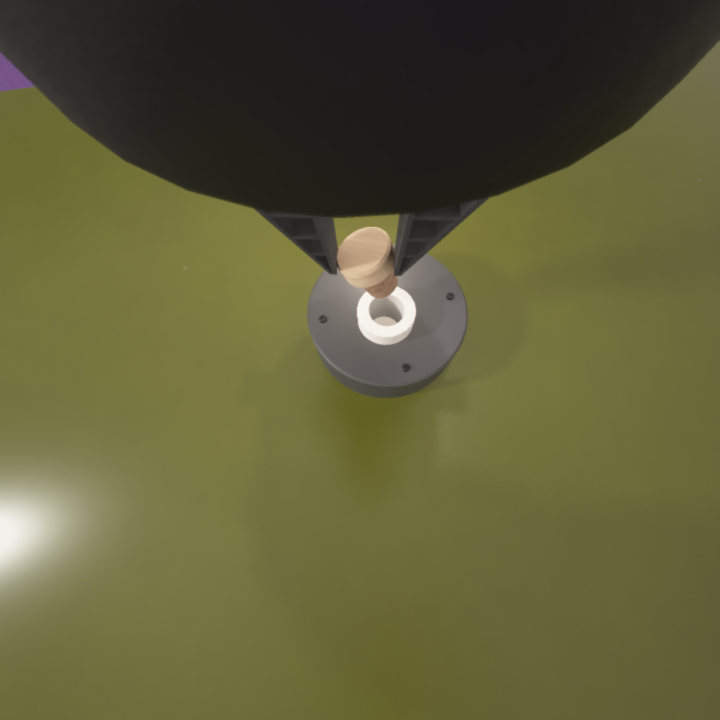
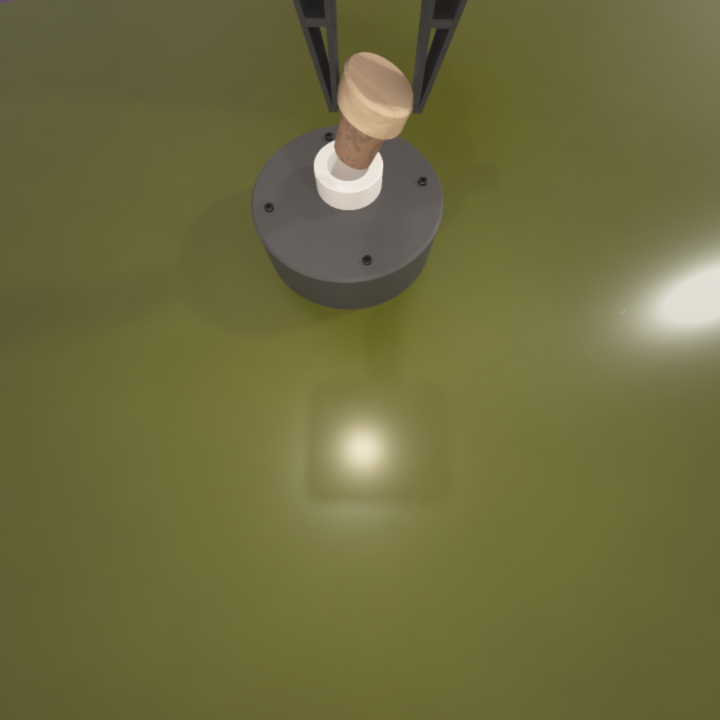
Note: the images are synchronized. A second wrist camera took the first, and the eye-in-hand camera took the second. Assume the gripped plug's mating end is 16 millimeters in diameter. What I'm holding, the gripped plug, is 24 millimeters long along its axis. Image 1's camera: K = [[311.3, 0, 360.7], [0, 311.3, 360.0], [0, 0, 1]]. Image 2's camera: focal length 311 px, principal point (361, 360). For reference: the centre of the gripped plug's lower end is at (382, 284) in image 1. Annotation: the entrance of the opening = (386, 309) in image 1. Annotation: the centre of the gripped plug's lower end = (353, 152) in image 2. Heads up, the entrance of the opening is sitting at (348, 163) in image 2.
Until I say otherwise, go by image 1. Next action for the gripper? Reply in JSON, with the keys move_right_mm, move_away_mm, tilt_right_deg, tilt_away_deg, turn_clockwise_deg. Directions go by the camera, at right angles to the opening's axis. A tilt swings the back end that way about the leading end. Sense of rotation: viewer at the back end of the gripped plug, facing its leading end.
{"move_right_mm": 3.1, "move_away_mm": -6.7, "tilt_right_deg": 22, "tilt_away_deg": 2, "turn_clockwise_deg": 0}
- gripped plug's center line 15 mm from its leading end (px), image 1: (369, 264)
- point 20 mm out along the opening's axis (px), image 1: (389, 285)
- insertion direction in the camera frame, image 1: [0.02, 0.33, 0.94]
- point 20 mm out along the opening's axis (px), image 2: (345, 110)
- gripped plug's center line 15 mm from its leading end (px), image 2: (369, 111)
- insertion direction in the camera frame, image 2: [0.01, 0.28, 0.96]
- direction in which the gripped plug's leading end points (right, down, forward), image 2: [-0.36, 0.25, 0.90]
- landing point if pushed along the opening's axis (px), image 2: (354, 178)
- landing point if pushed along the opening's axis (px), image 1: (381, 296)
